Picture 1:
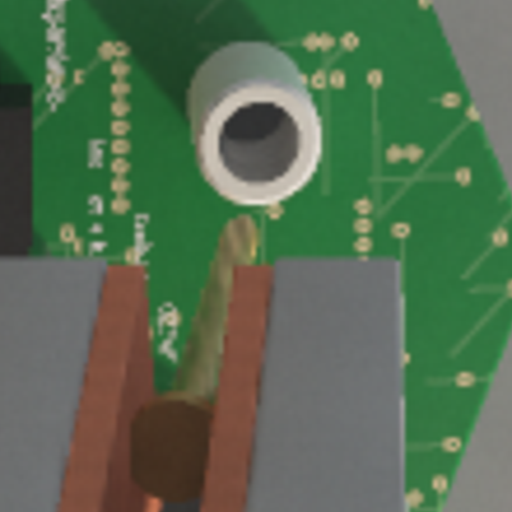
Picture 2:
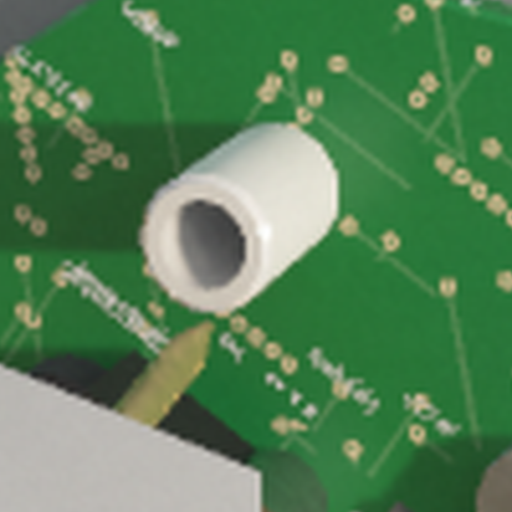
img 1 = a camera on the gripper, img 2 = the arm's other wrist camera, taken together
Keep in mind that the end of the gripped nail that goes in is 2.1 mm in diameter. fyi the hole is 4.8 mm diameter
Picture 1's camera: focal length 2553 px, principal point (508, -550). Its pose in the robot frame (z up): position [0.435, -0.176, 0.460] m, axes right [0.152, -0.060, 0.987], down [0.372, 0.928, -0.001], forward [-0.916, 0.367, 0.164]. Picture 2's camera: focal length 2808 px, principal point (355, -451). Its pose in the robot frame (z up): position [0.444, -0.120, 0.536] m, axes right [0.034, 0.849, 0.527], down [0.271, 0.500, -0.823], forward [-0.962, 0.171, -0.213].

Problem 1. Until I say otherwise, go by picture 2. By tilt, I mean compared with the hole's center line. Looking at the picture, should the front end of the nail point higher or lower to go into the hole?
lower

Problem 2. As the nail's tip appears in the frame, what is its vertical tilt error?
Tip tilted up

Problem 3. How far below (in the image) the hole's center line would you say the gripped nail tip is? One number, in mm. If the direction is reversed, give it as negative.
3

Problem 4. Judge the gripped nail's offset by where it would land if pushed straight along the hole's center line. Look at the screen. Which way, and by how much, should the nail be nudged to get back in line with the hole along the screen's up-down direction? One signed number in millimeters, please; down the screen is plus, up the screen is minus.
-3 mm
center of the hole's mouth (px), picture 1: (259, 142)
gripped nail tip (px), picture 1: (246, 217)
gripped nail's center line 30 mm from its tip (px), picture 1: (177, 446)
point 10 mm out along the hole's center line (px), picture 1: (271, 185)
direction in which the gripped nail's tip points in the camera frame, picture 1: [0.00, -0.04, 1.00]
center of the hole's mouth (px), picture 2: (203, 245)
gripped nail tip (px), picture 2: (209, 323)
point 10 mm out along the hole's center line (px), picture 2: (129, 302)
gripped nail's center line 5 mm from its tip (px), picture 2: (170, 372)
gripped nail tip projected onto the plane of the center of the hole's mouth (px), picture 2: (239, 298)
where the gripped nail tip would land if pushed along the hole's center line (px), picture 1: (241, 197)

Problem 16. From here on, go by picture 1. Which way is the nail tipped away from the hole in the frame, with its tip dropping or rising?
rising

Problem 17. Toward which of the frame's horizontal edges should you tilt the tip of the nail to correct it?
Toward the bottom edge

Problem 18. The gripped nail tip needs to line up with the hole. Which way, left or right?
right

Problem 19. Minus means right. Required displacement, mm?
-1 mm
